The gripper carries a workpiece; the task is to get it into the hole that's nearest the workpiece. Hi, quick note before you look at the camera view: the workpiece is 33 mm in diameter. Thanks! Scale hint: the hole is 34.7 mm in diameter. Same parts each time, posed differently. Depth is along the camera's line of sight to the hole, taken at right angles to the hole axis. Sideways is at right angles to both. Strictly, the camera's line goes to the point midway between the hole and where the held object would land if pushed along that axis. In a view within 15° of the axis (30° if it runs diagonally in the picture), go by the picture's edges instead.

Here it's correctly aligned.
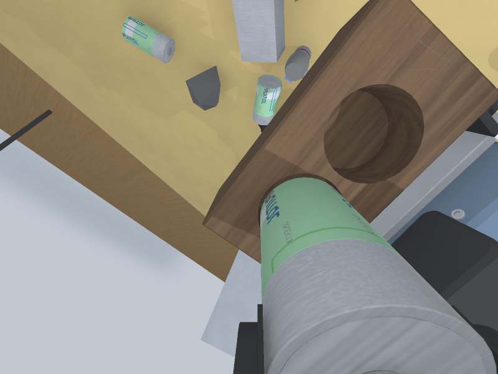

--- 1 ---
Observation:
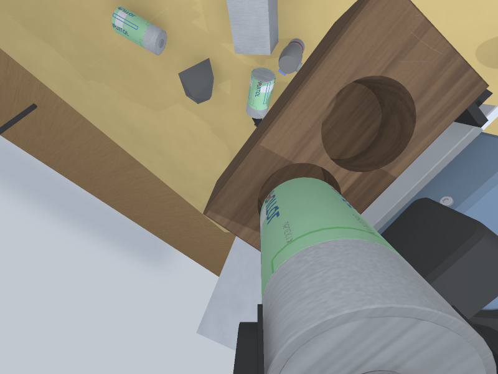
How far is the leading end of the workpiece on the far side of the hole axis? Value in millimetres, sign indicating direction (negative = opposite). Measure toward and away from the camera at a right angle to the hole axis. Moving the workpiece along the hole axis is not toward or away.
2.6
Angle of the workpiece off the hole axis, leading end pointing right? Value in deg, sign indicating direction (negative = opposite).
1.1
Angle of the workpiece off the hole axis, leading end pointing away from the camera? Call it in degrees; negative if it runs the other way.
2.0
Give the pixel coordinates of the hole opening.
(299, 203)
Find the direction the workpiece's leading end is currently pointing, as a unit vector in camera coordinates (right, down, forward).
[0.04, -0.30, 0.95]

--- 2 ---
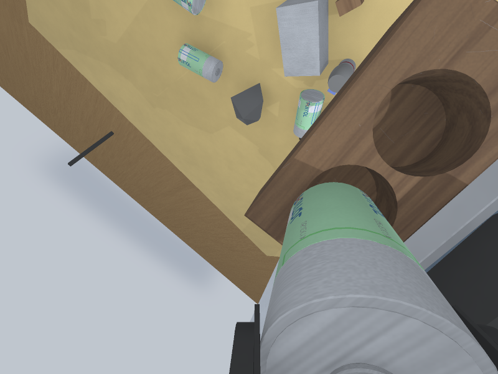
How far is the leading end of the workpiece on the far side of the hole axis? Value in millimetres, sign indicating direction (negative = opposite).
2.2
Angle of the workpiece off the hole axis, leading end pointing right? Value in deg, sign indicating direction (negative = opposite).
3.9
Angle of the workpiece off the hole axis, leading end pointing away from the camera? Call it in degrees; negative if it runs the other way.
-1.0
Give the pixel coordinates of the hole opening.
(347, 210)
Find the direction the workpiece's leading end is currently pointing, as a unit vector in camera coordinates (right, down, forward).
[0.25, -0.26, 0.93]

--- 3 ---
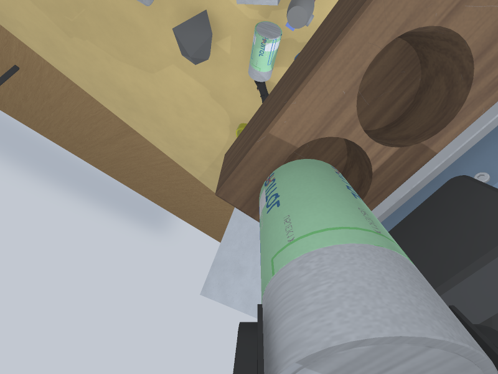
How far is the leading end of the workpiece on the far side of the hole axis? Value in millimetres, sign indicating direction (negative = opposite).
1.9
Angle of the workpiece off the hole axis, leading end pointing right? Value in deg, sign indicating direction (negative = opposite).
1.6
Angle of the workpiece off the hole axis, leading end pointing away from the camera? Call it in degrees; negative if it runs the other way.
1.3
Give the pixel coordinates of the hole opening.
(324, 183)
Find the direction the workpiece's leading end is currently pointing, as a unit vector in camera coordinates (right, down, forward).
[0.03, -0.45, 0.89]

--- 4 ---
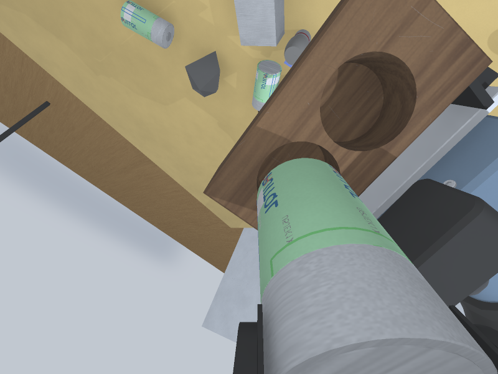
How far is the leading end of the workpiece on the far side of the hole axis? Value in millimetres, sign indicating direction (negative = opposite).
1.9
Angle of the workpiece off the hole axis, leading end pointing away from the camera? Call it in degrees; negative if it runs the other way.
-7.4
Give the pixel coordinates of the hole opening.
(298, 183)
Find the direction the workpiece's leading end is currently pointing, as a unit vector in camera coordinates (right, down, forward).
[0.01, -0.45, 0.89]

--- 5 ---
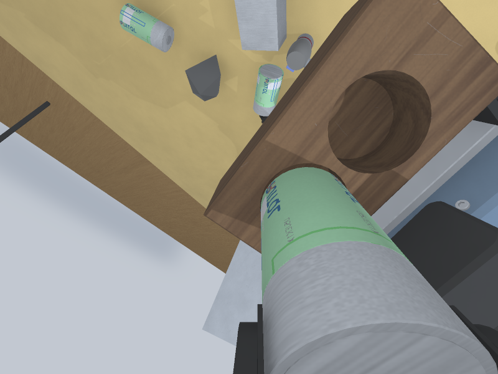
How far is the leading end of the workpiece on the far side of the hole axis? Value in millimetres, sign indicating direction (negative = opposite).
-0.7
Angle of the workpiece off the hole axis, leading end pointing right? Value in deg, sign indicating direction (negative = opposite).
1.4
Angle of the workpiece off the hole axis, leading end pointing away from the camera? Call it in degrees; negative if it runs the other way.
-2.8
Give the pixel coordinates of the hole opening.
(304, 206)
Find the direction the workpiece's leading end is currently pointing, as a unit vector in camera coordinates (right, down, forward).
[0.04, -0.38, 0.92]

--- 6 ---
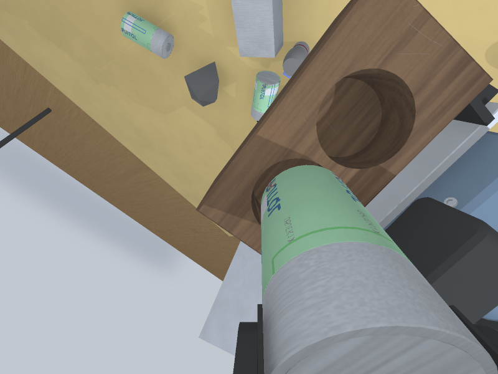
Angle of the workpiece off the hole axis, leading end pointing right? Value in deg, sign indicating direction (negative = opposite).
2.8
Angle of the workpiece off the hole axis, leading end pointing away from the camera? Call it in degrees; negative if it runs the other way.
-5.3
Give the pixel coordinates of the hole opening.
(294, 201)
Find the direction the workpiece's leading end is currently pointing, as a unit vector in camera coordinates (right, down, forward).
[0.04, -0.40, 0.92]

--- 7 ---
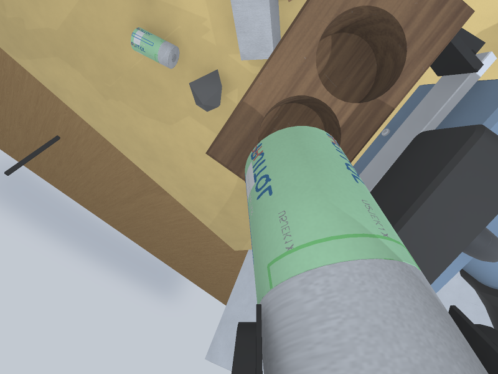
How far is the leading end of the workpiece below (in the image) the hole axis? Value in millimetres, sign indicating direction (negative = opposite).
9.8
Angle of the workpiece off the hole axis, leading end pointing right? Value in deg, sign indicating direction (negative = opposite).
-6.2
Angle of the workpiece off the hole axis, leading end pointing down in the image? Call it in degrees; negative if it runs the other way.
-29.7
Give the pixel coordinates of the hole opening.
(299, 139)
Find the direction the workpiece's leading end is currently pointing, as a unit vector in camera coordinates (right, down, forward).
[-0.07, -0.67, 0.74]
